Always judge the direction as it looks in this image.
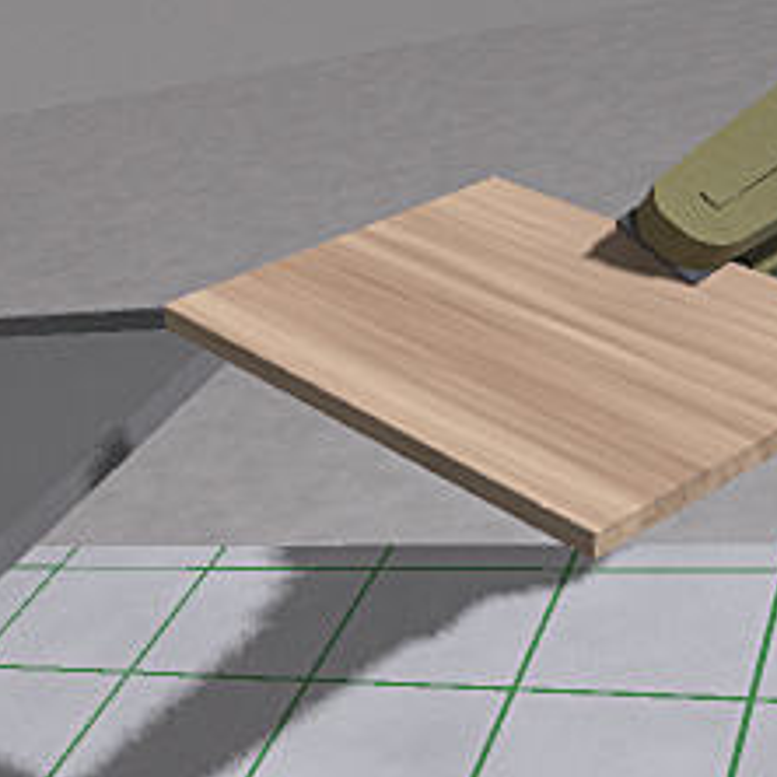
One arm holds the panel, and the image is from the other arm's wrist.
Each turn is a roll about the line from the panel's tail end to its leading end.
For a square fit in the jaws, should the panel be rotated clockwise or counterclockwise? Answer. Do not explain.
Clockwise

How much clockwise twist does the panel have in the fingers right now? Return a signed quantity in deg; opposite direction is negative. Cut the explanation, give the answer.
-26
